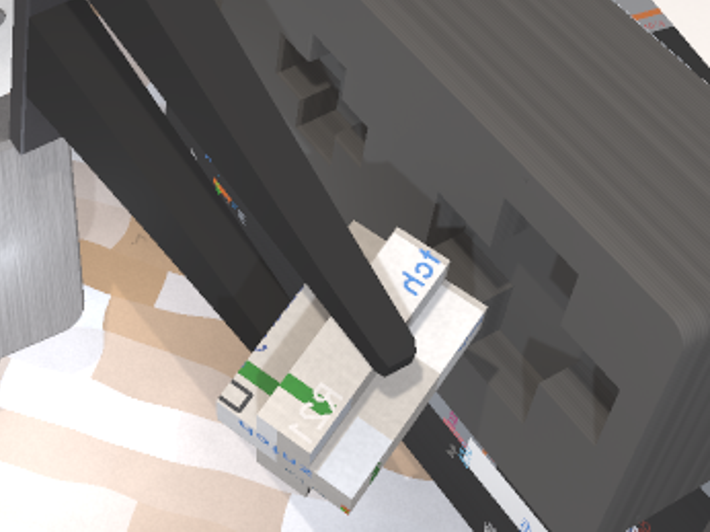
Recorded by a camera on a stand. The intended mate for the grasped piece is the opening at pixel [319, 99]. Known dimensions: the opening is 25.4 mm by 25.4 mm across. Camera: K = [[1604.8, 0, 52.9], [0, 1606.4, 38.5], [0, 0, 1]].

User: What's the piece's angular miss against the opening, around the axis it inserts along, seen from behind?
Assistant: 7 degrees clockwise
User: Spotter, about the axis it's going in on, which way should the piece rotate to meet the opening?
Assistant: Counterclockwise
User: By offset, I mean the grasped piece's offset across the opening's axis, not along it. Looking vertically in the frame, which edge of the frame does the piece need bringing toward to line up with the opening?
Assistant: The top edge
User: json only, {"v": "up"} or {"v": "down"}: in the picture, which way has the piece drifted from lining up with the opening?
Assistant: {"v": "down"}
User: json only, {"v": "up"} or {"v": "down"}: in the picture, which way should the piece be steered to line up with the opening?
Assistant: {"v": "up"}
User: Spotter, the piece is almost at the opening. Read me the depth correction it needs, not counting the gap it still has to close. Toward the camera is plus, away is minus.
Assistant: -21.8 mm
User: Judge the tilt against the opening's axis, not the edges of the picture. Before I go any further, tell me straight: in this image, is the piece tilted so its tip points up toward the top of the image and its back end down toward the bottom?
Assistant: Yes
